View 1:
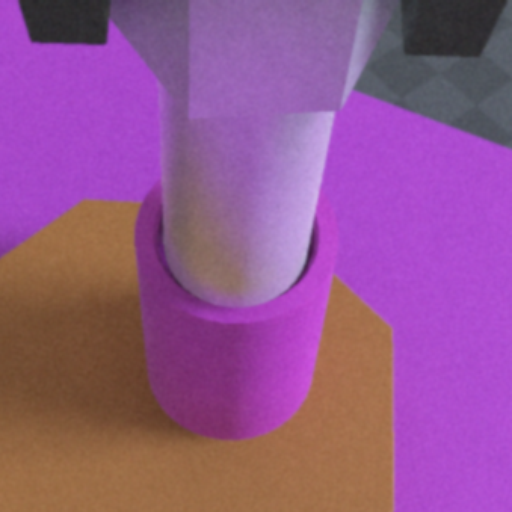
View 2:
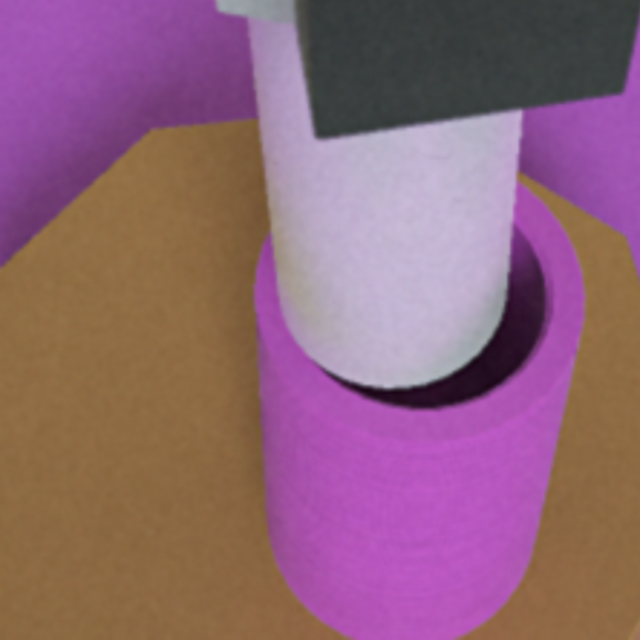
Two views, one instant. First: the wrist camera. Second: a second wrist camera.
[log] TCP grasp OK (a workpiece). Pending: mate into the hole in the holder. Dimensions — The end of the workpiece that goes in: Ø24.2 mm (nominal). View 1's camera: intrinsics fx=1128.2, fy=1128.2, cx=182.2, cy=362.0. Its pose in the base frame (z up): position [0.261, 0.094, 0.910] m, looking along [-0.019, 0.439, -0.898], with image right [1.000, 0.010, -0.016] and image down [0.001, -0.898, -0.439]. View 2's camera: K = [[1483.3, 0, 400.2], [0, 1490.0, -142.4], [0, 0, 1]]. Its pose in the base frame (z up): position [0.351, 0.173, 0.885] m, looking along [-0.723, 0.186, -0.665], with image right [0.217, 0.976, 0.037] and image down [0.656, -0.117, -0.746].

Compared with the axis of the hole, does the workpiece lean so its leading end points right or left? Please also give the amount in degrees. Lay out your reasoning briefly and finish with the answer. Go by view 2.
Leading end at [392, 279]
20 mm back along its center line: [391, 167]
If it were straight, that would be at [399, 163]
The difference has a component of 8.0 px left
At about 10.36 px/mm, that's 8.0 / 10.36 = 0.8 mm
Its upper end leans asin(0.8 / 20) = 2° that way, so its leading end points right
Final answer: 2 degrees right
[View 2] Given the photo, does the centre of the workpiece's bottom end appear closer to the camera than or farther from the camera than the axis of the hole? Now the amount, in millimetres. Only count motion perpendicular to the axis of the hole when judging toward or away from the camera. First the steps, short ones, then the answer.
View 2: leading end at [392, 279], hole at [420, 284]
View 1: leading end at [235, 243], hole at [236, 233]
Let g be the gap along the axis, d the offset away from view 2's camera, and s the offset to the right in view 2
s ≈ -3.0 mm
In view 2 it looks 0.2 mm out along the axis: 0.54 g + 0.84 d + 0.01 s = 0.2
In view 1 it looks 0.0 mm across the axis (right is positive): -0.97 d + 0.23 s = 0.0
Solving: g = 1.5 mm, d = -0.7 mm
Final answer: 0.7 mm closer
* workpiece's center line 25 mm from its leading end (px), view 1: [242, 160]
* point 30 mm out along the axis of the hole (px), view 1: [241, 123]
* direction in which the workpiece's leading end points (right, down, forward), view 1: [0.00, 0.40, 0.92]
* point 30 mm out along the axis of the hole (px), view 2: [434, 104]
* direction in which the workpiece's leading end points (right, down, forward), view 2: [0.00, 0.73, 0.68]
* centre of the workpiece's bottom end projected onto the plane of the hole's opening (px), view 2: [391, 287]
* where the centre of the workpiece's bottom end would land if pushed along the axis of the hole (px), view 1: [235, 248]
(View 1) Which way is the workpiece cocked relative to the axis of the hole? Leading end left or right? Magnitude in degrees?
1 degree left
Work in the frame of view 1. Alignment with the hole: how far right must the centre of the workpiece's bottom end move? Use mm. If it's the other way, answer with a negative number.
0.0
